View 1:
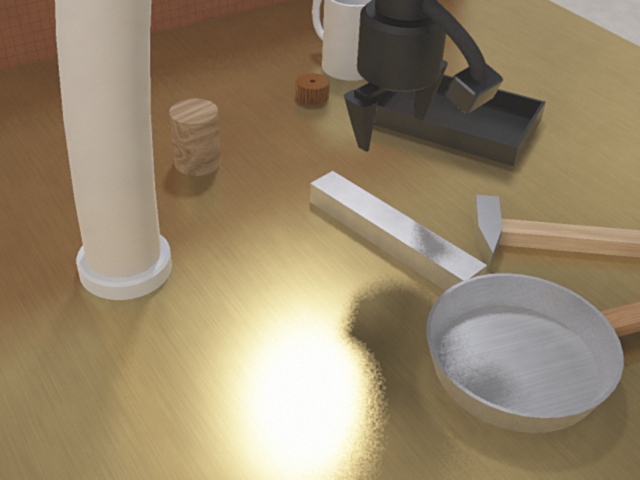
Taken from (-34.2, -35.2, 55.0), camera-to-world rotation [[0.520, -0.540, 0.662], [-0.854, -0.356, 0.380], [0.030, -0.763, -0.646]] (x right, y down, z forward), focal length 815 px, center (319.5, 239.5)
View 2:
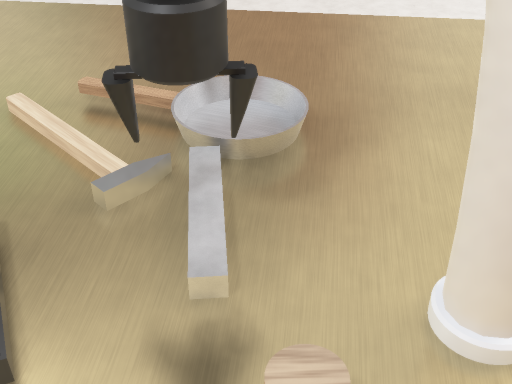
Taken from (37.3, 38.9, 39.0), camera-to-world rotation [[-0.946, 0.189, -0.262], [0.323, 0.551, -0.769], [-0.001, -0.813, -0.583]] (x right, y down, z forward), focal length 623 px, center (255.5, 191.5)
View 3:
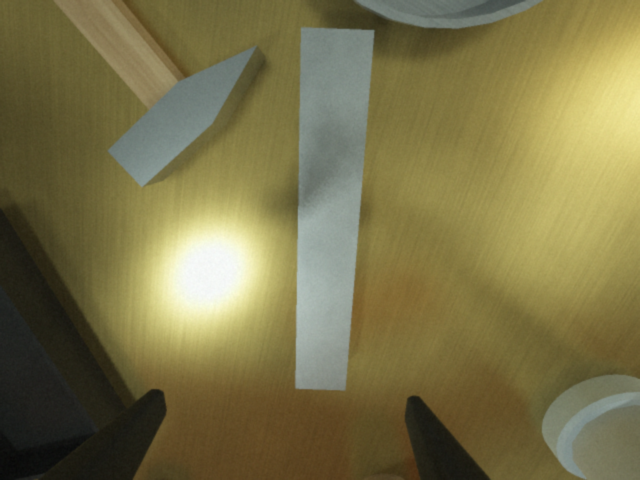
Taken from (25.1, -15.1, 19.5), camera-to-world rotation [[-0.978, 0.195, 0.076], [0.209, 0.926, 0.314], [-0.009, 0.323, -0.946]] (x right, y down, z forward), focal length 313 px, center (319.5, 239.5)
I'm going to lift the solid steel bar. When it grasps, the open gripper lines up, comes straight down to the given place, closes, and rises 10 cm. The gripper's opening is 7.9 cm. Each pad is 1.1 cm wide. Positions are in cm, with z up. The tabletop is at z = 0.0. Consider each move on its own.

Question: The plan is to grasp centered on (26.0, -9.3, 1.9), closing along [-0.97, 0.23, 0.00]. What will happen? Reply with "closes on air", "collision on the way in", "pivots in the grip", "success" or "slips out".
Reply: success

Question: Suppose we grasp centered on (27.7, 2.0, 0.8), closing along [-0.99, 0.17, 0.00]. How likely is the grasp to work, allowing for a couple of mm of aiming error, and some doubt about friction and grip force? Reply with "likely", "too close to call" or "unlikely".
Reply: unlikely

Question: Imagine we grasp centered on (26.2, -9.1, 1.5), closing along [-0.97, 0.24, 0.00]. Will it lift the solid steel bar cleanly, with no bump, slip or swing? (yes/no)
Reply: yes
